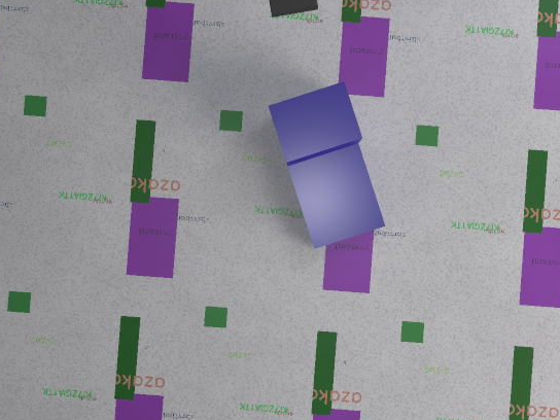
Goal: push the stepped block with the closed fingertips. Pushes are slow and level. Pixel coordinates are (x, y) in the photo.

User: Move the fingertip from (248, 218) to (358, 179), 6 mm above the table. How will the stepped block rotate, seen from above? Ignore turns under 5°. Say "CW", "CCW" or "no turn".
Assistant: CCW
